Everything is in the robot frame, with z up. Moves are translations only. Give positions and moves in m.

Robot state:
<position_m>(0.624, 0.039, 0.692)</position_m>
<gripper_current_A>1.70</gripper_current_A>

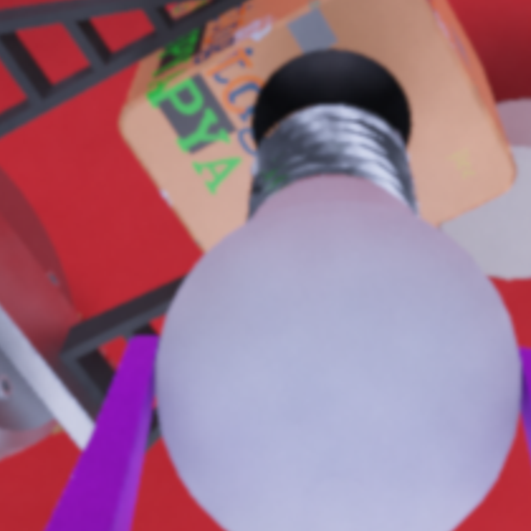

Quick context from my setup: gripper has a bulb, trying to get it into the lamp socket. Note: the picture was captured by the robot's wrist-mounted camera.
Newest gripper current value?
1.70 A
